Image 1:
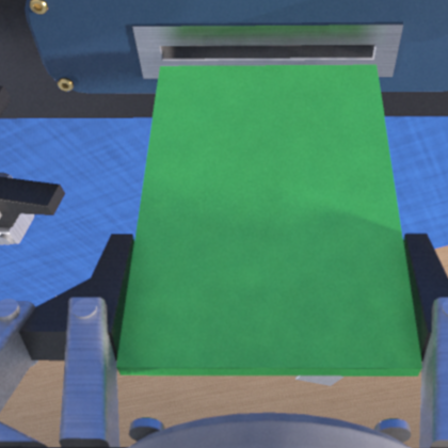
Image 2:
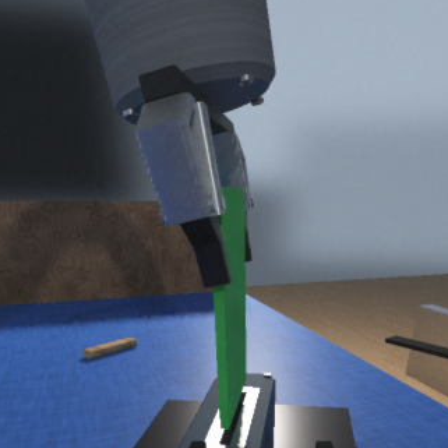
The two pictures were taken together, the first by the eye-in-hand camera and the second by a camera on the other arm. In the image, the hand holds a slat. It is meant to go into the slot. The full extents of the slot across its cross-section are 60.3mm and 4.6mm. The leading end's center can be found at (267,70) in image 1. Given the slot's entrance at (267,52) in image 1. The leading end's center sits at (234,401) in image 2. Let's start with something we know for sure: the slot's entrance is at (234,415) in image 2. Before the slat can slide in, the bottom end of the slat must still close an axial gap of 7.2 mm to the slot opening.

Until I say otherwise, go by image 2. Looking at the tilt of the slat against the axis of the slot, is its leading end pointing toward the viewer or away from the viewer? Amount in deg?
0°
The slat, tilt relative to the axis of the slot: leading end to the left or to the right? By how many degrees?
0°
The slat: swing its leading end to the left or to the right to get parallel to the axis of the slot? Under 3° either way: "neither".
neither
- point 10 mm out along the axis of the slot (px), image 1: (267,76)
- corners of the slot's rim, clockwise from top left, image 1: (160,46), (375,45), (372,58), (162,59)
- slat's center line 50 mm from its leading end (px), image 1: (268,213)
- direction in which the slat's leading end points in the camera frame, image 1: [0.01, -0.82, 0.57]
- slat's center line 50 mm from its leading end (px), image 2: (232,295)
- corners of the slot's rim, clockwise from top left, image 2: (238,391), (246,391), (229,444), (218,444)
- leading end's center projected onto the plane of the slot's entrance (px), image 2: (235,414)
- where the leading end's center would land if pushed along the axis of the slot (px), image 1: (267,53)
